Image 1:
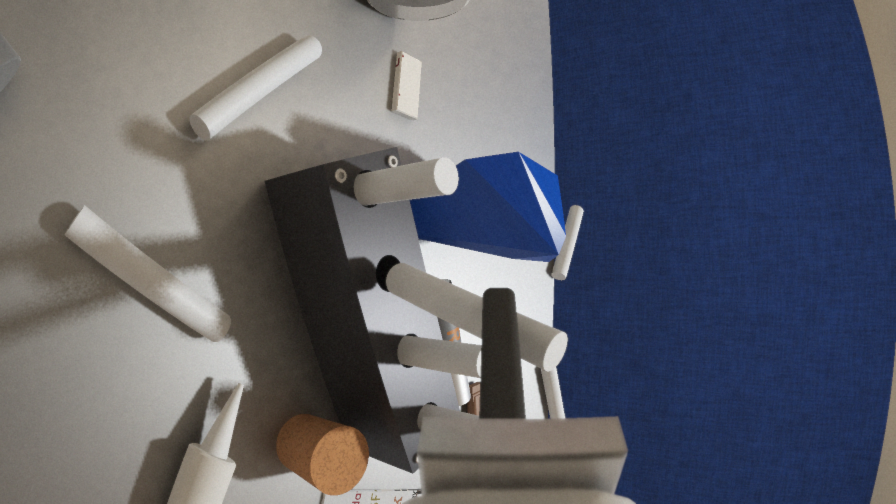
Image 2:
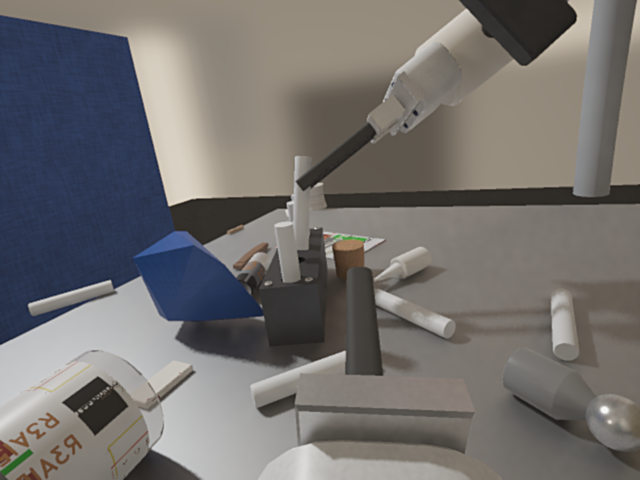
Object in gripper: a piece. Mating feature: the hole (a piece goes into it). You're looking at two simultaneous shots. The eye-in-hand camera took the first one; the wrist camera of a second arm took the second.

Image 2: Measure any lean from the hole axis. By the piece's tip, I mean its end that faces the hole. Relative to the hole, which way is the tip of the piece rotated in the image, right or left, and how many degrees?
Left, 9.8 degrees
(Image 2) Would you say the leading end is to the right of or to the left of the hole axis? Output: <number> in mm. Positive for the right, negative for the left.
4.1
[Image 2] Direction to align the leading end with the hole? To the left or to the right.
left
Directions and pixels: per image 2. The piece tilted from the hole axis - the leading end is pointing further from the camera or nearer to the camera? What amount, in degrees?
nearer, 14.0°
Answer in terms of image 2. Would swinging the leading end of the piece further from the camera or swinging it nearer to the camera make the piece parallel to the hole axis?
further
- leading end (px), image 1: [397, 277]
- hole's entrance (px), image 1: [389, 273]
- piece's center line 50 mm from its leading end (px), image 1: [502, 327]
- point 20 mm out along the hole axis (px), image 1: [427, 273]
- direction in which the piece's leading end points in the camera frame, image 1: [-0.71, -0.27, 0.65]
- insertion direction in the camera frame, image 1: [-0.77, 0.02, 0.64]
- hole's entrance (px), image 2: [296, 260]
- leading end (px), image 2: [300, 249]
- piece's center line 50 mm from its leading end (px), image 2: [302, 183]
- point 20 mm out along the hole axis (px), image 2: [292, 235]
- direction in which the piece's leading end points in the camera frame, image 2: [-0.03, 1.00, 0.05]
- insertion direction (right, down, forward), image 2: [0.12, 0.95, 0.30]
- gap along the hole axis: 8.5 mm
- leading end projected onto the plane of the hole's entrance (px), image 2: [301, 259]
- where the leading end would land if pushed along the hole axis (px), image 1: [382, 277]
